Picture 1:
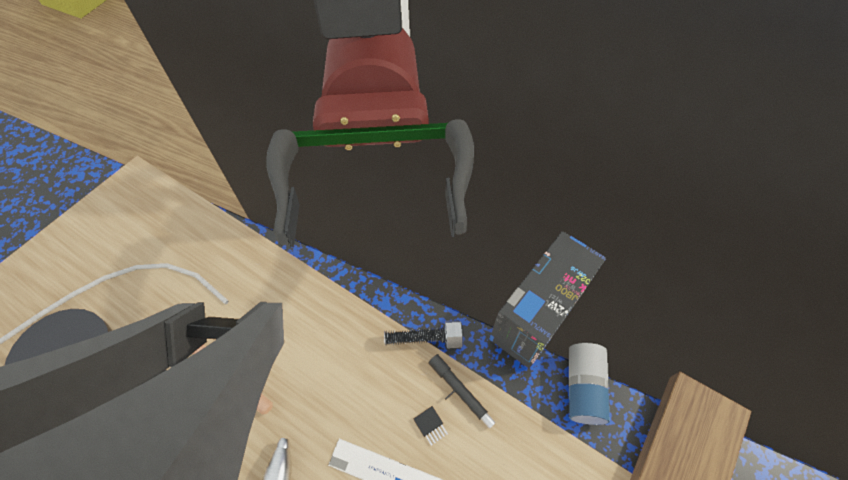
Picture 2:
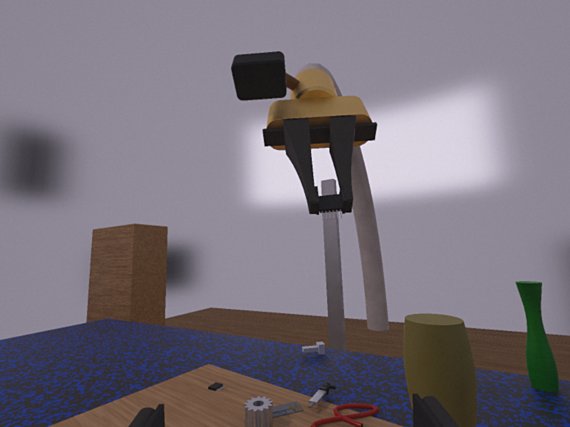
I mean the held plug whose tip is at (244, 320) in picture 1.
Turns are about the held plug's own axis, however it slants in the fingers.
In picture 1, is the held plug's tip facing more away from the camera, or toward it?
Away
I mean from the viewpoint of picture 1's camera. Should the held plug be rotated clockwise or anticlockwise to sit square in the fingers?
Anticlockwise
